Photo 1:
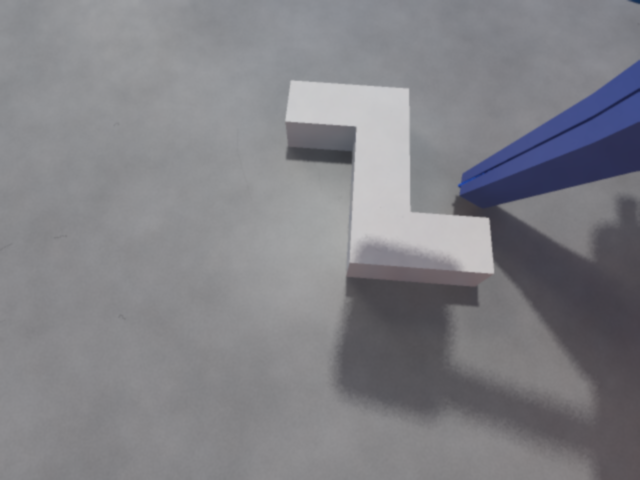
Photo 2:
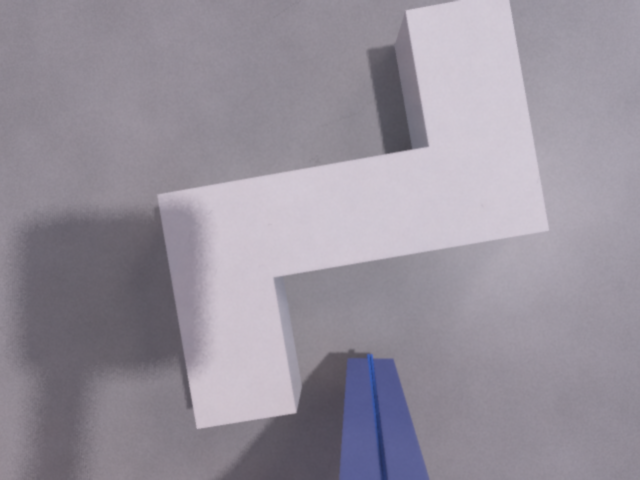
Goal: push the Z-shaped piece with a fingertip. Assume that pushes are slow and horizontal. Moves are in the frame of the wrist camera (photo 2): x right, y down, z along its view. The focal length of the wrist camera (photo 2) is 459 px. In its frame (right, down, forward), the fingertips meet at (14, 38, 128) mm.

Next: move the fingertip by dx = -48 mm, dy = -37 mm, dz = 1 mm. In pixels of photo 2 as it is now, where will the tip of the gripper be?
(197, 242)

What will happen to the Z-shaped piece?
It slides, and turns clockwise by about 30° (seen from above).
